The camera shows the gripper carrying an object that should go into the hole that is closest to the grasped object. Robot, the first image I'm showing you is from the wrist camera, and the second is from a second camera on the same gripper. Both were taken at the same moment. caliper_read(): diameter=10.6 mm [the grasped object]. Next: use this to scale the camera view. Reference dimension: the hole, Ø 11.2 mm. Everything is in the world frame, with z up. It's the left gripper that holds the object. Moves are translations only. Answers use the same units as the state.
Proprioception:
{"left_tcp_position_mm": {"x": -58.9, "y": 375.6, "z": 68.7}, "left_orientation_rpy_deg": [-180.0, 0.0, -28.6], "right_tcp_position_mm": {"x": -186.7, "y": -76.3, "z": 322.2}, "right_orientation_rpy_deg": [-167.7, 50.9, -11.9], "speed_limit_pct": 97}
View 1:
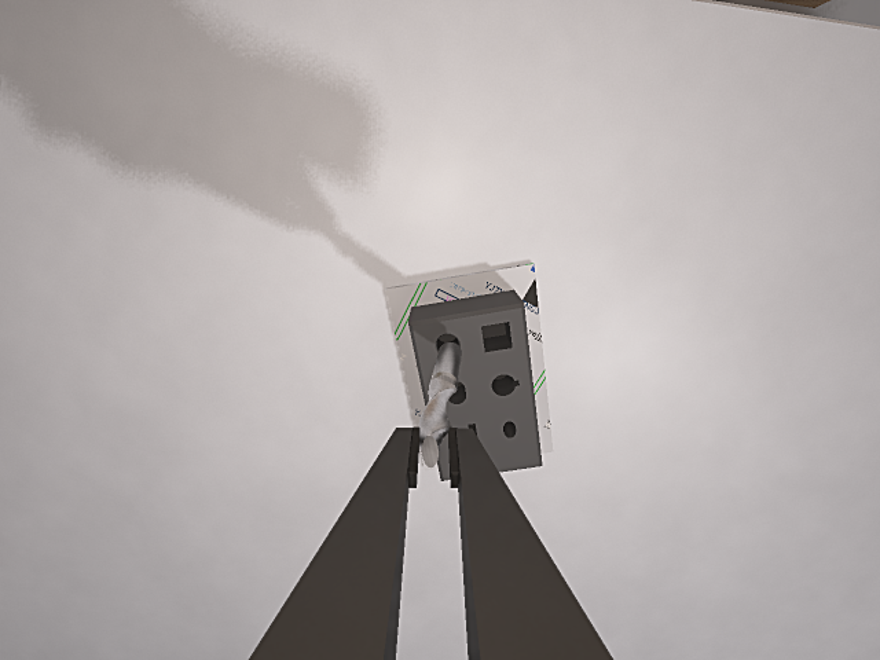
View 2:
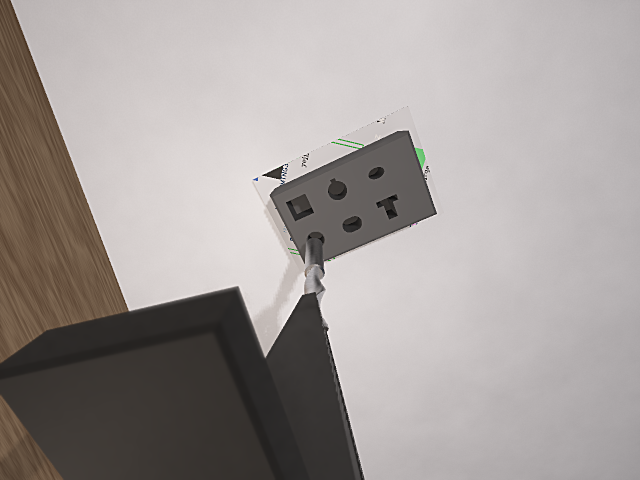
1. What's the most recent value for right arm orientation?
[-167.7, 50.9, -11.9]
